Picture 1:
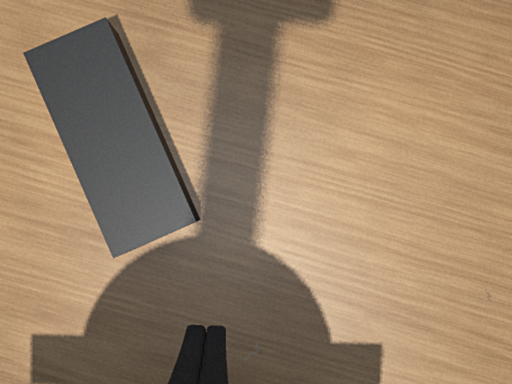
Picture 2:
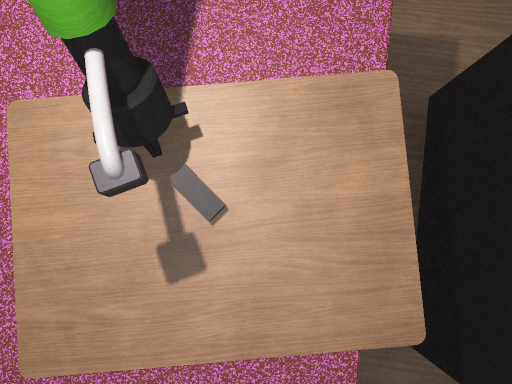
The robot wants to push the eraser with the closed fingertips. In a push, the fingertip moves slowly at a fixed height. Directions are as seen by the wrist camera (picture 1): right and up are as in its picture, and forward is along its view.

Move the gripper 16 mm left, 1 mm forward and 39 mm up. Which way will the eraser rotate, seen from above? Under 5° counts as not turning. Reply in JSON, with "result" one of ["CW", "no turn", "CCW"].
{"result": "no turn"}
